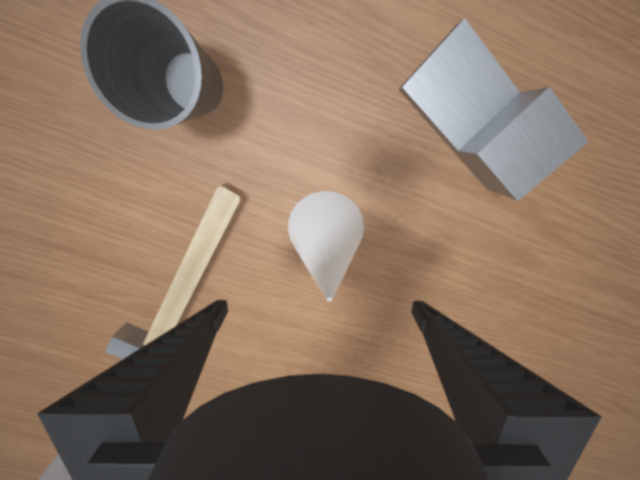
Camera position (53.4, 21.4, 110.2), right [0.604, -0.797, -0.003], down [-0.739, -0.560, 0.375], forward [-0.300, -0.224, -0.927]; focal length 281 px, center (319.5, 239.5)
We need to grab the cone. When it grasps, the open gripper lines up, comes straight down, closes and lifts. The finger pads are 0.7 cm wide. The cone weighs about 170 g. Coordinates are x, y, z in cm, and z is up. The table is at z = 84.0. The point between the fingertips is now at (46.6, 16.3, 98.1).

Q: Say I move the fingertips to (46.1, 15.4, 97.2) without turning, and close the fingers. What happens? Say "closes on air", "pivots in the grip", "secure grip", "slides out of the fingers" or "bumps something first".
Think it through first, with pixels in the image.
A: Open fingertips: (242, 310) and (412, 311)
Their height above the table: 13.2 cm
Way in: clear.
Between the pads: nothing. They close 0.9 cm short of it.
Answer: closes on air

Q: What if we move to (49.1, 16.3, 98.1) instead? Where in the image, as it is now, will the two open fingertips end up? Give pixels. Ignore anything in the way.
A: (253, 271) and (447, 272)

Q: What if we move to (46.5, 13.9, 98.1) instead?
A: (264, 329) and (441, 330)

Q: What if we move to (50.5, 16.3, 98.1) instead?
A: (269, 250) and (469, 251)
